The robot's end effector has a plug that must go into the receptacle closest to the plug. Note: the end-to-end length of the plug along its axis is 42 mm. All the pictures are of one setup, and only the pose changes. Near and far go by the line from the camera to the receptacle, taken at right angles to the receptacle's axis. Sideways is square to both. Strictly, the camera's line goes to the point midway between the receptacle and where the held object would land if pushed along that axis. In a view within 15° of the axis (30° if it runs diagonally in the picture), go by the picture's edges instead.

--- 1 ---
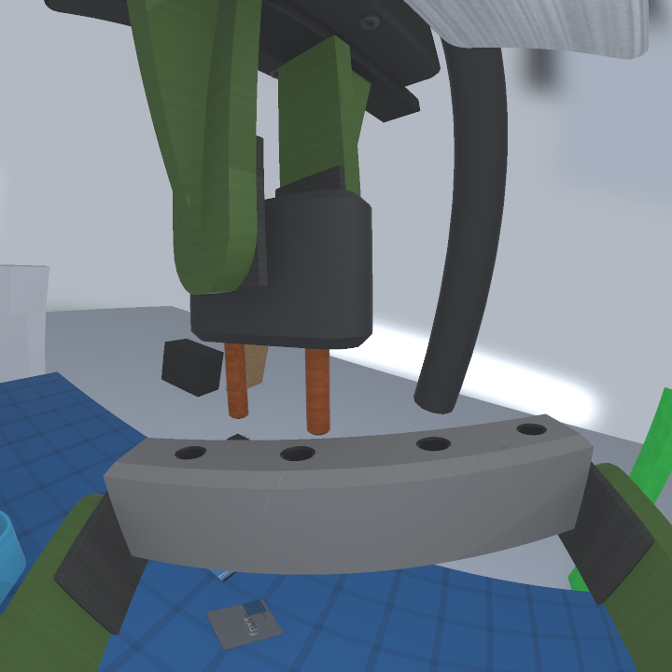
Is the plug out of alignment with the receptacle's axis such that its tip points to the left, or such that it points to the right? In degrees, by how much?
Left, 3°

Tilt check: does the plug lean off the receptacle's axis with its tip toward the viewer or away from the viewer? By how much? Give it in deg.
Away, 1°

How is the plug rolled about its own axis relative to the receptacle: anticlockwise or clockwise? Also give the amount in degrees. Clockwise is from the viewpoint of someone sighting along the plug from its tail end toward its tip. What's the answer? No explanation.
Clockwise, 24°
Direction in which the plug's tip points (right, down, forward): [0.00, 0.99, 0.11]
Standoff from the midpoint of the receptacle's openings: 0.7 mm

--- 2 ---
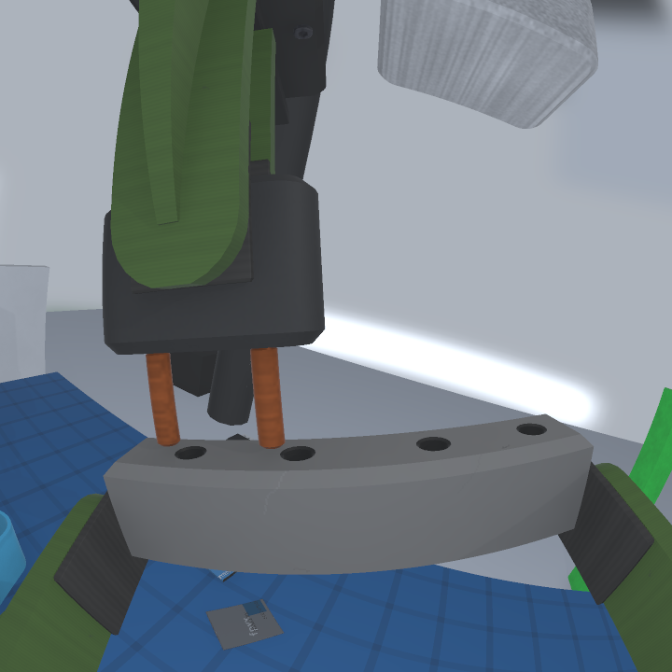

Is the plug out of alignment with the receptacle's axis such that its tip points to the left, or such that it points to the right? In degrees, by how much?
Left, 1°

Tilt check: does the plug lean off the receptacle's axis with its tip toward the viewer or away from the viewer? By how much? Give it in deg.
Toward, 3°

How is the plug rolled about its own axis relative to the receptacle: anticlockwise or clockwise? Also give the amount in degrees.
0°
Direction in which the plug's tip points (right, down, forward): [0.06, 1.00, 0.05]
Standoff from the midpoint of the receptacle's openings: 1.5 mm
